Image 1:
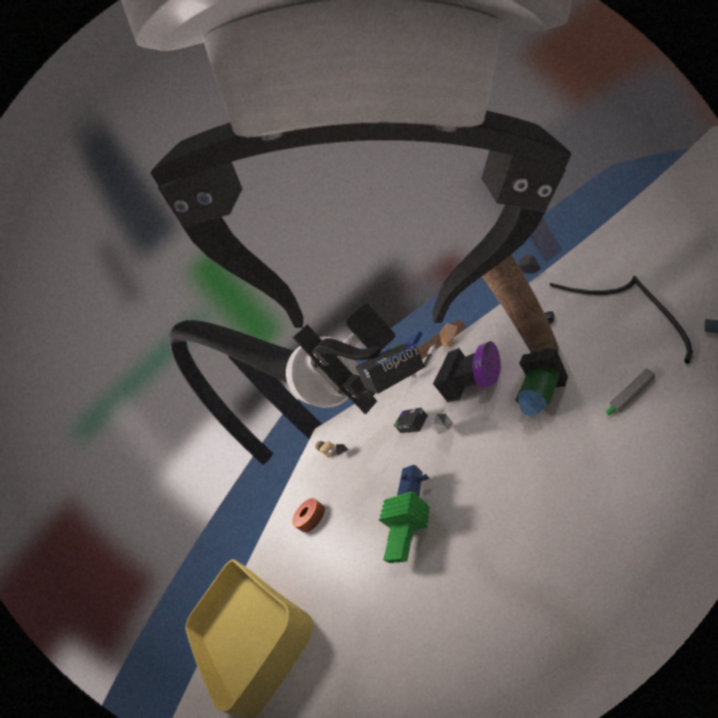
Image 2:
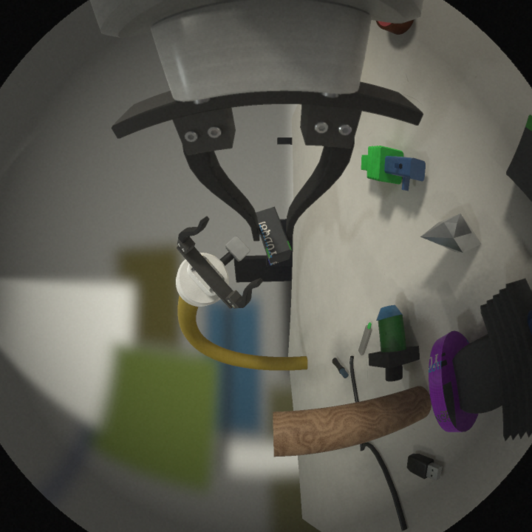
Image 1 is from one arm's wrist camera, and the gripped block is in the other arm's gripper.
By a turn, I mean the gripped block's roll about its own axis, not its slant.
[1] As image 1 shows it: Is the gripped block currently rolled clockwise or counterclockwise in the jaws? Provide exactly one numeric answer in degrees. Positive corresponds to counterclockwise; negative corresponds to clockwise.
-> -17.0
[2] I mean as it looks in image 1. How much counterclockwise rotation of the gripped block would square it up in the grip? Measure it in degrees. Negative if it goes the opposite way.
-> 17.0
